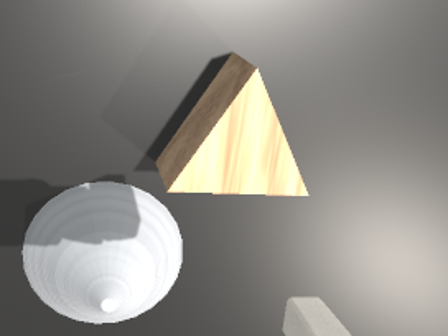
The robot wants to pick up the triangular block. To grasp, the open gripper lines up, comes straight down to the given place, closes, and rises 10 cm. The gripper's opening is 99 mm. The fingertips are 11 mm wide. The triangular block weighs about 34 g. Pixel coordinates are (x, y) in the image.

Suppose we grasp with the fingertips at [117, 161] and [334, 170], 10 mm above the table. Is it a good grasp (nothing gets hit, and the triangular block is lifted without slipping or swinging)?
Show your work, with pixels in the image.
Way in: clear.
The fingers overlap it by 26 mm from their tips.
Width at the pads: 58 mm
Once gripped, the pads press on it head-on.
Weight: about 34 g
Center of mass: [232, 140], 16 mm horizontally from the middle of where it's gripped
The pads can hold that.
Answer: Yes.
